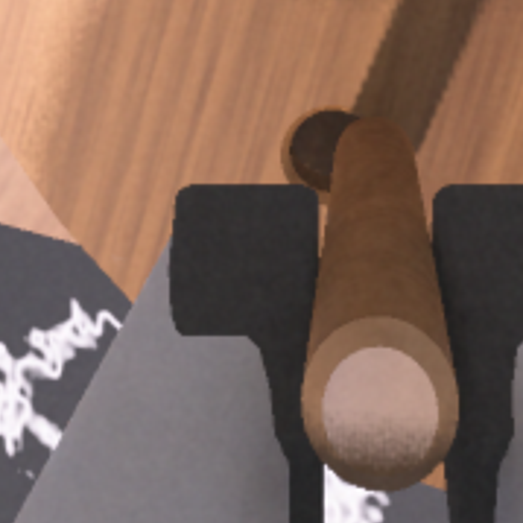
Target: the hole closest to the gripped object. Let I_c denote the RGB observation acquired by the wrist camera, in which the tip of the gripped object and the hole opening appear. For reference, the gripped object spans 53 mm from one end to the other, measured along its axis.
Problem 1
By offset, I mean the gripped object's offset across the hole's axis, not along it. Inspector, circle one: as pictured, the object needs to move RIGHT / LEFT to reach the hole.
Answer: Left
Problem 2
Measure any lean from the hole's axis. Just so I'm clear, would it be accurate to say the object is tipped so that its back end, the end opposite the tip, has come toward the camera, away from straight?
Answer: Yes
